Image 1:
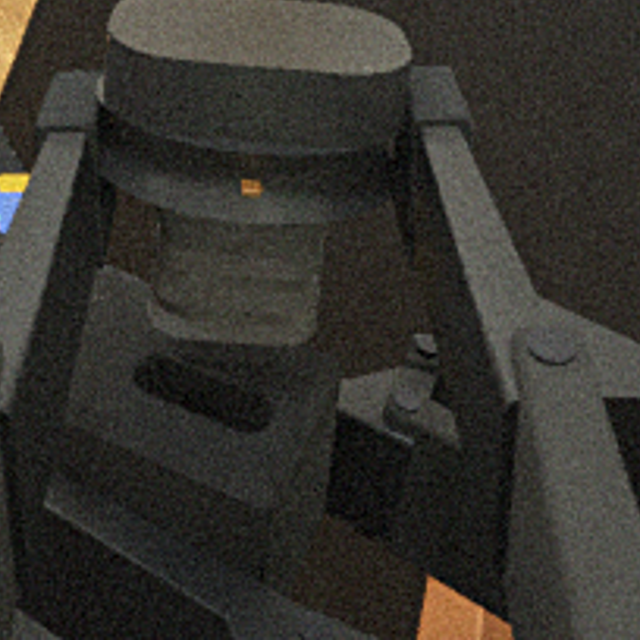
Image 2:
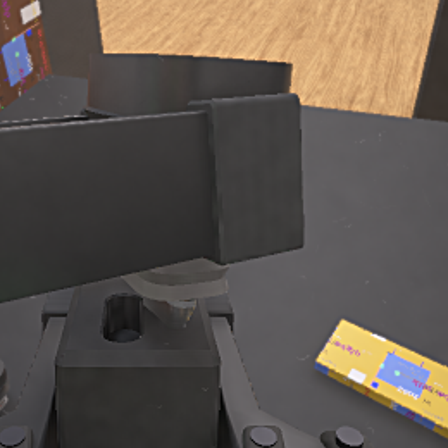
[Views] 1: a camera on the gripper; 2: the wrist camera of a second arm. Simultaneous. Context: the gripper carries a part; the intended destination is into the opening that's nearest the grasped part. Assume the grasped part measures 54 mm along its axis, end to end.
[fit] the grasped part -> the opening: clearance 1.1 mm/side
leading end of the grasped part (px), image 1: (226, 352)
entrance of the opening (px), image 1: (203, 391)
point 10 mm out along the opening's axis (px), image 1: (207, 334)
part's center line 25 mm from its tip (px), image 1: (241, 207)
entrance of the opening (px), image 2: (123, 315)
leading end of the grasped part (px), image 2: (163, 313)
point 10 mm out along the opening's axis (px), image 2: (122, 272)
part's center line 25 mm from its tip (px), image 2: (172, 202)
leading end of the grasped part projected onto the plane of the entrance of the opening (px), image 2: (163, 315)
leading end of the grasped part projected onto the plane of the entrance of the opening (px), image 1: (226, 354)
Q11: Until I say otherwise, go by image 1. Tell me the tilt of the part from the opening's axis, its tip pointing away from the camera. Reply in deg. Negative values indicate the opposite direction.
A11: -3.4
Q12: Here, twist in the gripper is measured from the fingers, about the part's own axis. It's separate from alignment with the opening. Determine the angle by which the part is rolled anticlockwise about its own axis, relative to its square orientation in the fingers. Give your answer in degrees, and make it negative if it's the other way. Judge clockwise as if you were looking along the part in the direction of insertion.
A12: +0.5
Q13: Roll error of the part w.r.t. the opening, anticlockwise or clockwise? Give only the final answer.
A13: anticlockwise
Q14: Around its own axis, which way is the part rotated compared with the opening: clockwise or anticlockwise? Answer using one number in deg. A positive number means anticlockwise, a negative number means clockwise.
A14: +24.2
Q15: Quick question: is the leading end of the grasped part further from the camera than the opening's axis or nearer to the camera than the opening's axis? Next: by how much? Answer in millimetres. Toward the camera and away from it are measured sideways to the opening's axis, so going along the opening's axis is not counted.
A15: further, 8.2 mm
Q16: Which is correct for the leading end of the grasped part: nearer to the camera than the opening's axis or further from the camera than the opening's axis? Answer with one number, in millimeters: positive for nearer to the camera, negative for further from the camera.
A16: -8.2
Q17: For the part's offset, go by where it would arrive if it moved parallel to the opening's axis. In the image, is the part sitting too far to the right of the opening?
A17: Yes
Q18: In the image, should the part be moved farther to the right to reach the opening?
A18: No
